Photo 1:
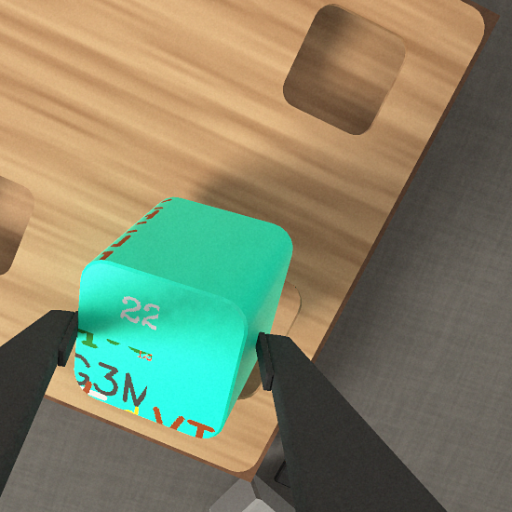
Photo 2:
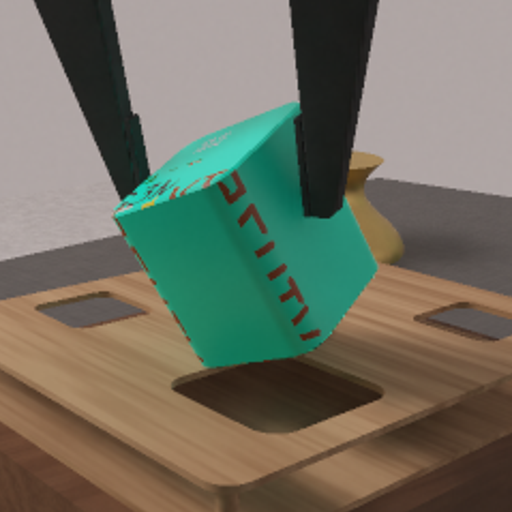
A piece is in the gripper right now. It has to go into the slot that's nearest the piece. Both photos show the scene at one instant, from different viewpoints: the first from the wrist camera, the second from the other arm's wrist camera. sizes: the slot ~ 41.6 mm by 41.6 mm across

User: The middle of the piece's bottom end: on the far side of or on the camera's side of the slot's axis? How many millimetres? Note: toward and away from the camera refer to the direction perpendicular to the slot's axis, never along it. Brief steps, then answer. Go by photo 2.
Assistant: Photo 2: leading end at [289, 316], slot at [276, 387]
Photo 1: leading end at [213, 274], slot at [220, 324]
Let g be the gap along the axis, d the offset away from photo 2's camera, and s the offset to the right in photo 2
s ≈ 2.5 mm
In photo 2 it looks 18.4 mm out along the axis: 0.92 g + 0.38 d = 18.4
In photo 1 it looks -14.0 mm out along the axis: 0.27 g - 0.96 d + 0.12 s = -14.0
Solving: g = 12.4 mm, d = 18.4 mm
=> 18.4 mm to the far side
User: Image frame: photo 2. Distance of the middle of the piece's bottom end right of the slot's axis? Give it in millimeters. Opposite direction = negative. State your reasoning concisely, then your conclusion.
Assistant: Leading end at [289, 316], slot at [276, 387]
Gap along the axis ≈ 12.3 mm
Pushed straight in, it lands at [287, 361]
Its miss has a component of 9.8 px right
Scale that way ≈ 3.94 px/mm
Offset = 9.8 / 3.94 = 2.5 mm
=> +2.5
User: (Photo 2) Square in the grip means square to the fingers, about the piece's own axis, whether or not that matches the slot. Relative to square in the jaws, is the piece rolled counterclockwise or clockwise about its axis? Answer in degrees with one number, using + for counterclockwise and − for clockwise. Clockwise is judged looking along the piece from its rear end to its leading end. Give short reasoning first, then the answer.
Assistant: Across its leading end, its midline runs from [234, 326] to [351, 305]
Square in the fingers, that would run from [232, 328] to [353, 303]
So it's rolled about 3° clockwise
=> -3
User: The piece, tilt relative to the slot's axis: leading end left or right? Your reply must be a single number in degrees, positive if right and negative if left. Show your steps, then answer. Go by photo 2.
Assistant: Leading end at [289, 316]
30 mm back along its center line: [234, 215]
If it were straight, that would be at [294, 198]
The difference has a component of 58.8 px left
At about 4.12 px/mm, that's 58.8 / 4.12 = 14.3 mm
Its rear end leans asin(14.3 / 30) = 28° that way, so its leading end points right
=> +28
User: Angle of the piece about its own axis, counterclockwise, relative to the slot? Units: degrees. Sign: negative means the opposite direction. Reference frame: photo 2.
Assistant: +13
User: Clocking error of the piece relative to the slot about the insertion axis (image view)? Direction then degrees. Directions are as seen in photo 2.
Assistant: CCW 13 deg
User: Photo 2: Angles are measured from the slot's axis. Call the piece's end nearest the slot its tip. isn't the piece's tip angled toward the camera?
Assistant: no
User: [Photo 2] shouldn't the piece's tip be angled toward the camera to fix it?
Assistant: yes
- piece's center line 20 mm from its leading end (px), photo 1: [189, 305]
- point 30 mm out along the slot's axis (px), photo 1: [234, 351]
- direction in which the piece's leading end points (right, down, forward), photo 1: [0.40, -0.48, 0.78]
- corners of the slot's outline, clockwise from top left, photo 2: [158, 383], [279, 346], [398, 392], [273, 440]
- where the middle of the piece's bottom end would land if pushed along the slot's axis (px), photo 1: [208, 268]
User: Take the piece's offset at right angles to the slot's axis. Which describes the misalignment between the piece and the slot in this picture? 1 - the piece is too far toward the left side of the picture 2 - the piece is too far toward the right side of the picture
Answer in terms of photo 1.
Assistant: 1
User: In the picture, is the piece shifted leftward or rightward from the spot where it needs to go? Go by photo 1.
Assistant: It's shifted leftward.
